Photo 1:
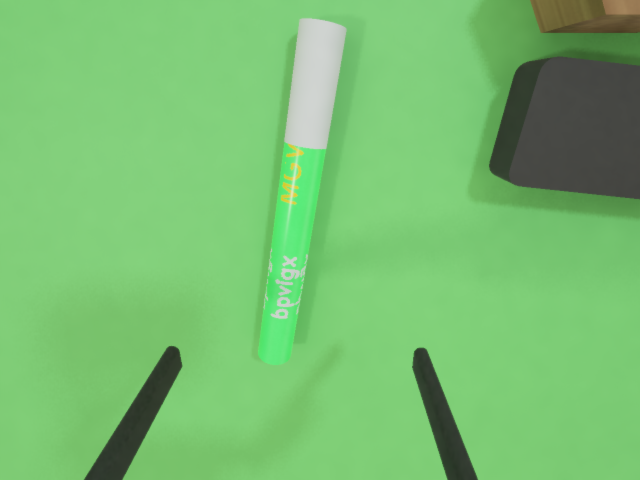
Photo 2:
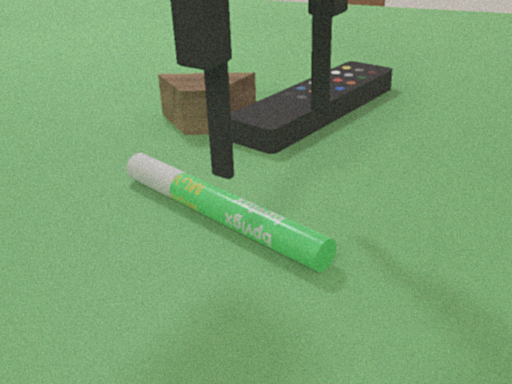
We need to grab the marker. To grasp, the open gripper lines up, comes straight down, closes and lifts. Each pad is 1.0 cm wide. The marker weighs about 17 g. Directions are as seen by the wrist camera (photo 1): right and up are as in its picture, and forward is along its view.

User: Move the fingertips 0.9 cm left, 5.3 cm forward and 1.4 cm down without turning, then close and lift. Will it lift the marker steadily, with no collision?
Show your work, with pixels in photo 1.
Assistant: Open fingertips: (206, 349) and (366, 351)
Their height above the table: 0.7 cm
Way in: clear.
The fingers overlap it by 0.9 cm from their tips.
Width at the pads: 1.5 cm
Once gripped, the pads press on it head-on.
Weight: about 17 g
Center of mass: (294, 217), 6.8 cm horizontally from the middle of where it's gripped
The pads can hold that.
Answer: Yes
